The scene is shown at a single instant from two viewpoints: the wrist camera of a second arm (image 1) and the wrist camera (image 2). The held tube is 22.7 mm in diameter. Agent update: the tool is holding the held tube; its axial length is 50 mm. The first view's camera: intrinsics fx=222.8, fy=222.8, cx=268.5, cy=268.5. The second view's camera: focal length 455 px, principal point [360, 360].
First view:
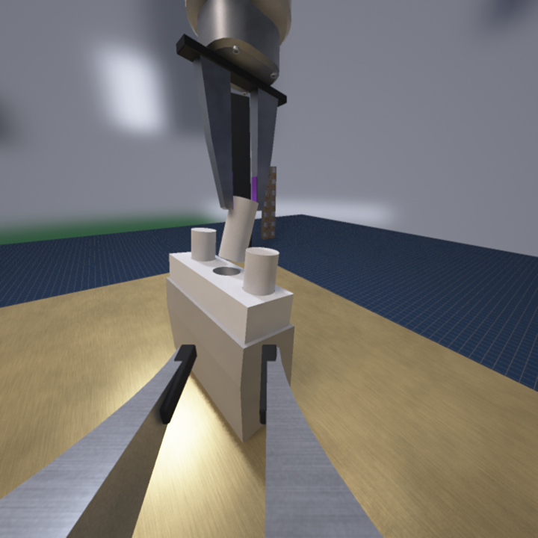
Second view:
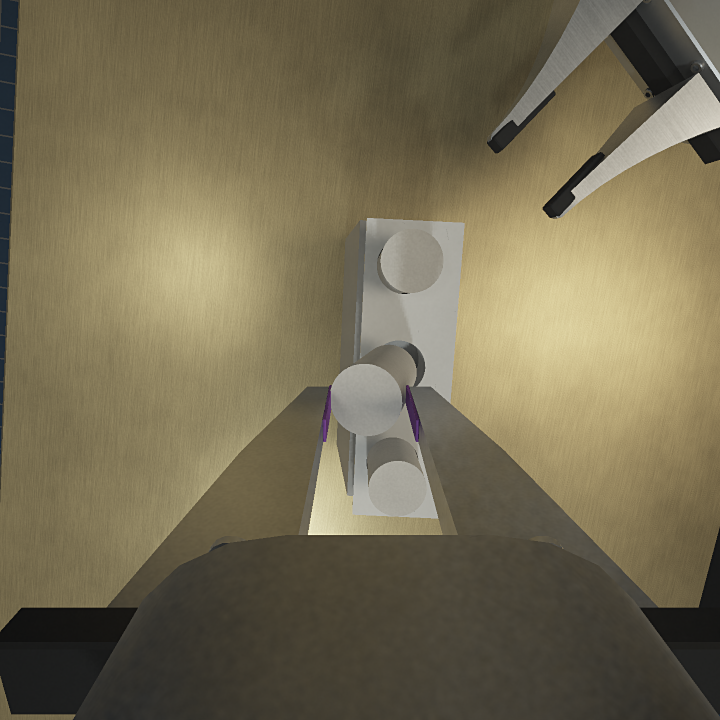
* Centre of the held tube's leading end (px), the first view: [231, 259]
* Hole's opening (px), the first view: [226, 271]
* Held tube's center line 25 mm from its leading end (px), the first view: [238, 230]
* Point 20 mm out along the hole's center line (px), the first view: [227, 248]
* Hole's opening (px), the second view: [398, 367]
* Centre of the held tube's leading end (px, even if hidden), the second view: [389, 371]
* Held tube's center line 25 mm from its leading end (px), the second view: [379, 383]
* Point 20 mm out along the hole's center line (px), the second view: [402, 375]
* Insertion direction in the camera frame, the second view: [0.00, -0.14, 0.99]
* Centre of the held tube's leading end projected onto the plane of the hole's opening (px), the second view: [387, 367]
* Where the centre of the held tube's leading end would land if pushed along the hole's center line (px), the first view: [230, 270]
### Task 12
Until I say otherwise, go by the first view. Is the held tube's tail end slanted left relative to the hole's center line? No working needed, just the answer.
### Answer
No
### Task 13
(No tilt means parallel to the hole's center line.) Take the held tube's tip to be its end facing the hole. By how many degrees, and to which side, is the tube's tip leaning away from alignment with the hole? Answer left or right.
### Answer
9 degrees, left
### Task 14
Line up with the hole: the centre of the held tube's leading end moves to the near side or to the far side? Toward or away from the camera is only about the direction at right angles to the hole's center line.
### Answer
Near side
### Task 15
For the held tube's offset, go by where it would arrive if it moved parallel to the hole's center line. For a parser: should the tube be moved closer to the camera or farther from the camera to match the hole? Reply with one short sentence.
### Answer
It should be moved closer to the camera.
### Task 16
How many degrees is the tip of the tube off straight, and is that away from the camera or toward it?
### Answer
7°, toward the camera
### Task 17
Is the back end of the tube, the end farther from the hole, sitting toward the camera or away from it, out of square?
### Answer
Away from it
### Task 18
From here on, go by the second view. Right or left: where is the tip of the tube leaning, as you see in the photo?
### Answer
right
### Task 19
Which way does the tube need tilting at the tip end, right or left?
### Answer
Left
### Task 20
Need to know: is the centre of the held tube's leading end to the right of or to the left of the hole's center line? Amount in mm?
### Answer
Left, 4.5 mm
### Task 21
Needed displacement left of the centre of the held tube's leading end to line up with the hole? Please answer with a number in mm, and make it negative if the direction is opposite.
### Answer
-4.5
